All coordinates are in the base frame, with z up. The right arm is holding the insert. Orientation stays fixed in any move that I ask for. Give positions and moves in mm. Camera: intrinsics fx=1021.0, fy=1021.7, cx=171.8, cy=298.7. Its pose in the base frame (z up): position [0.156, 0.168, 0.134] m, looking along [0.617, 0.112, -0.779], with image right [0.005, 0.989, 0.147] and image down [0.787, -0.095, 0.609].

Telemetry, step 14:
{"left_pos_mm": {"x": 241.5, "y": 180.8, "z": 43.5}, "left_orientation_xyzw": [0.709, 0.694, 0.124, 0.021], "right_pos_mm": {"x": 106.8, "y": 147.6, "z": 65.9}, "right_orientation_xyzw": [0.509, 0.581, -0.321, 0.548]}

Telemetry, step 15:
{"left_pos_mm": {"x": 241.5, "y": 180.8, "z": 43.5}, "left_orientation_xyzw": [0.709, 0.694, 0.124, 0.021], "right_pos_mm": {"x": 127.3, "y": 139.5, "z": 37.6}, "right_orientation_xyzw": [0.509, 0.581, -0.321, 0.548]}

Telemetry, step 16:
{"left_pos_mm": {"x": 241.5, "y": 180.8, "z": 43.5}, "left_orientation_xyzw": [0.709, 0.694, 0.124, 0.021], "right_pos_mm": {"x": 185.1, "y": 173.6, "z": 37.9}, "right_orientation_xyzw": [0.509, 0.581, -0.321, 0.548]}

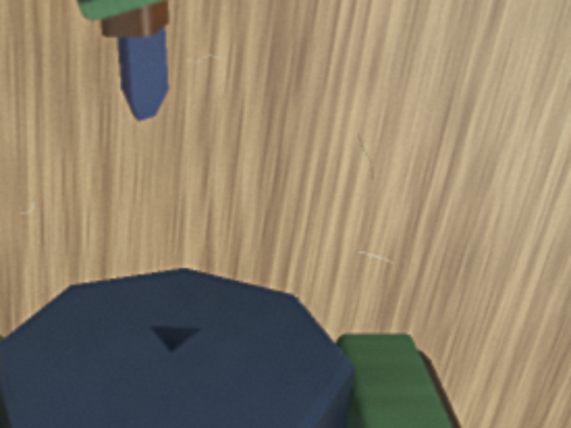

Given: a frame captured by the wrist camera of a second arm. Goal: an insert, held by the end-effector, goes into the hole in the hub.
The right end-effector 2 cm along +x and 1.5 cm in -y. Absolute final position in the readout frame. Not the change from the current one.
{"x": 205.1, "y": 158.6, "z": 37.9}
